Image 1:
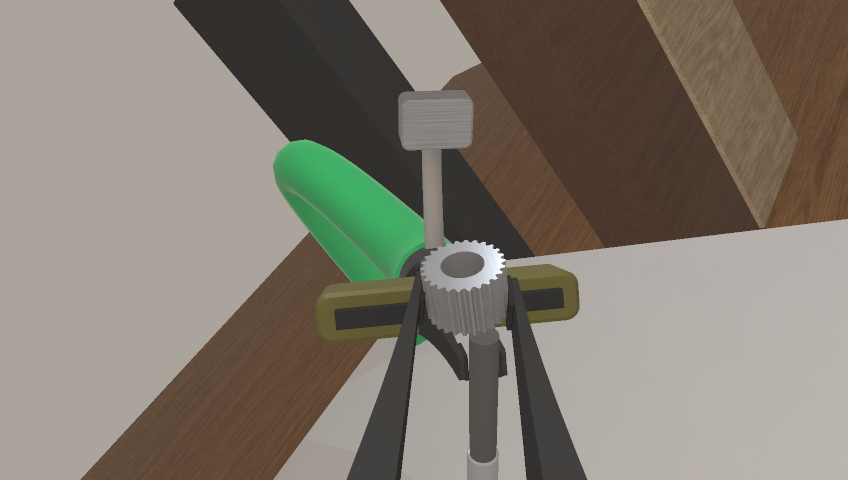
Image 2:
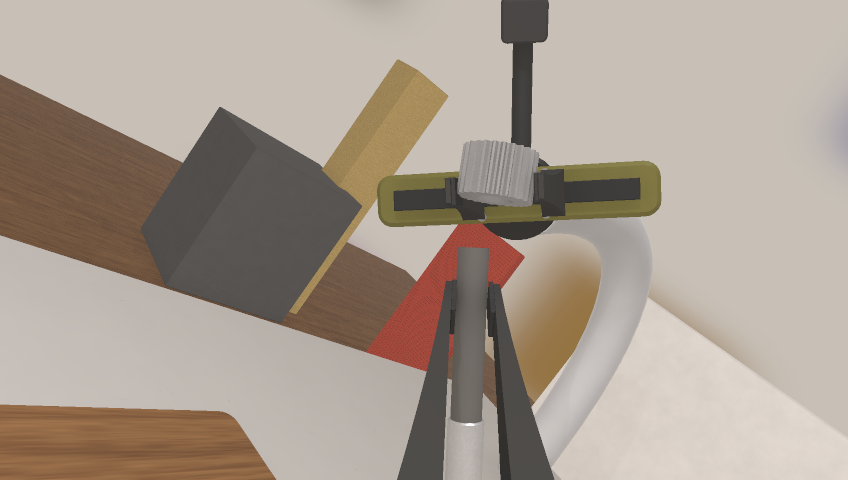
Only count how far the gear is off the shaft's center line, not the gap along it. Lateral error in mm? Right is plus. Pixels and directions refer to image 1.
-5.5 mm

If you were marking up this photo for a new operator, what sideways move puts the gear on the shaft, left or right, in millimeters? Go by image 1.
Right, 5.5 mm

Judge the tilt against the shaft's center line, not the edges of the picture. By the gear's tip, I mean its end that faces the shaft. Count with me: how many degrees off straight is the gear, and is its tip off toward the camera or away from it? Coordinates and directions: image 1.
5 degrees, away from the camera.

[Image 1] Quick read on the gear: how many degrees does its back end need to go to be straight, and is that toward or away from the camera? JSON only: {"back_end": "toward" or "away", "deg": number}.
{"back_end": "away", "deg": 5}

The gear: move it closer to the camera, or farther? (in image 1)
Farther

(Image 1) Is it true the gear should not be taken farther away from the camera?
No

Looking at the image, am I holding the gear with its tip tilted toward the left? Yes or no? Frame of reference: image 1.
No

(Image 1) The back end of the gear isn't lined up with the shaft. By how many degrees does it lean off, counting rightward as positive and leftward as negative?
-6°
